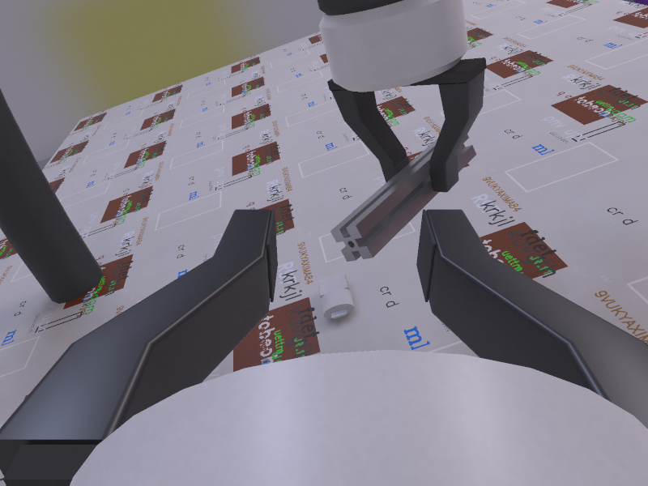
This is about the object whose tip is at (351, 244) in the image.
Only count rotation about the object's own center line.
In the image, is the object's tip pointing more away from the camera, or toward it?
Toward

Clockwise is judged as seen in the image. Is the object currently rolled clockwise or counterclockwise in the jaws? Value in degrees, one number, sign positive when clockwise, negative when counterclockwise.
-18

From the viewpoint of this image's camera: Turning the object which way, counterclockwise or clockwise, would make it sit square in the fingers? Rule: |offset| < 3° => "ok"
Clockwise

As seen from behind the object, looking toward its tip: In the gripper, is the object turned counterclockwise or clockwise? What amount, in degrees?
Clockwise, 18°
